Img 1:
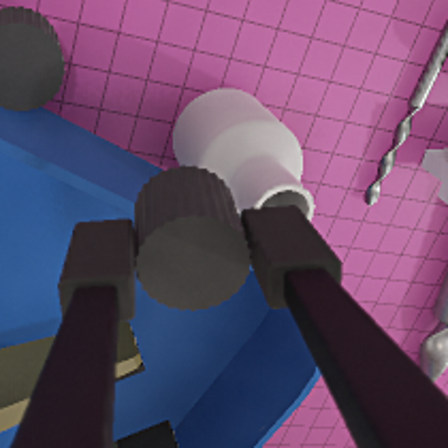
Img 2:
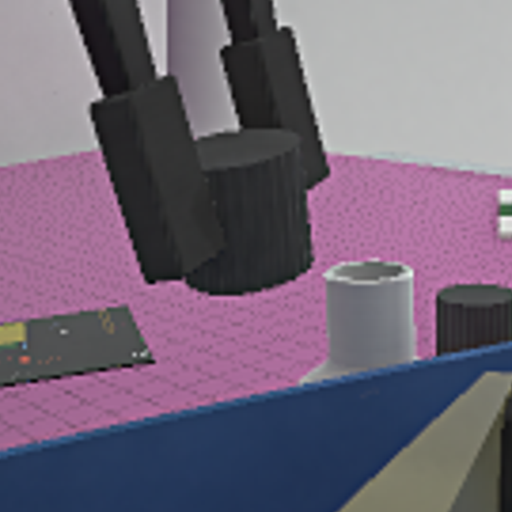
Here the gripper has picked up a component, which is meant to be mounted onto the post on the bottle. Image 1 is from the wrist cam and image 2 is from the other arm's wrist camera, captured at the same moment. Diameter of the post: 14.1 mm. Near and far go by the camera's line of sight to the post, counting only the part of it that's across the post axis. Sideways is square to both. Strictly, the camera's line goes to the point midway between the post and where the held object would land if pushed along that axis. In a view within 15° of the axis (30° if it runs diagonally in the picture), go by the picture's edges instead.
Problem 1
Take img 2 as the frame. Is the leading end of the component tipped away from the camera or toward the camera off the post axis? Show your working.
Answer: If it were straight, the component would be seen about 76° from end-on
It's seen about 68° from end-on
Its rear end leans 76 - 68 = 8° toward the camera, so its leading end points away from the camera
Final answer: away

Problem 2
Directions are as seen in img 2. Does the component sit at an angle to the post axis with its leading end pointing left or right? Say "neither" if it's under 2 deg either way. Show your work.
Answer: Leading end at (248, 267)
10 mm back along its center line: (239, 200)
If it were straight, that would be at (245, 197)
The difference has a component of 5.7 px left
At about 7.13 px/mm, that's 5.7 / 7.13 = 0.8 mm
Its rear end leans asin(0.8 / 10) = 5° that way, so its leading end points right
Final answer: right

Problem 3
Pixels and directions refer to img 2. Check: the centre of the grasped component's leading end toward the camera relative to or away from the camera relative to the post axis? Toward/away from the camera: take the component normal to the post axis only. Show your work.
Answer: Img 2: leading end at (248, 267), post at (369, 270)
Img 1: leading end at (184, 210), post at (282, 214)
Let g be the gap along the axis, d the offset away from img 2's camera, and s the offset to the right in img 2
s ≈ -18.1 mm
In img 2 it looks 1.1 mm out along the axis: 0.97 g + 0.25 d + 0.01 s = 1.1
In img 1 it looks -13.9 mm across the axis (right is positive): 1.0 d - 0.07 s = -13.9
Solving: g = 5.2 mm, d = -15.2 mm
Final answer: toward
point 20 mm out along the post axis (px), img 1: (326, 270)
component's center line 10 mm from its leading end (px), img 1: (189, 239)
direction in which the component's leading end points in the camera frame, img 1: [-0.03, -0.48, 0.88]
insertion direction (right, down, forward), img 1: [-0.20, -0.46, 0.87]
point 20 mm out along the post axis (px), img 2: (367, 144)
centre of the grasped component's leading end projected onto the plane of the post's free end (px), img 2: (250, 303)
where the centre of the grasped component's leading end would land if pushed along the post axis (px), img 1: (177, 197)

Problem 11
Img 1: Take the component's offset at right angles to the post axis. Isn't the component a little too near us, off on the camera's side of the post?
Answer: Yes

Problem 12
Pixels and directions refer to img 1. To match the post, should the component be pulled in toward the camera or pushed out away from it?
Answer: Pushed out
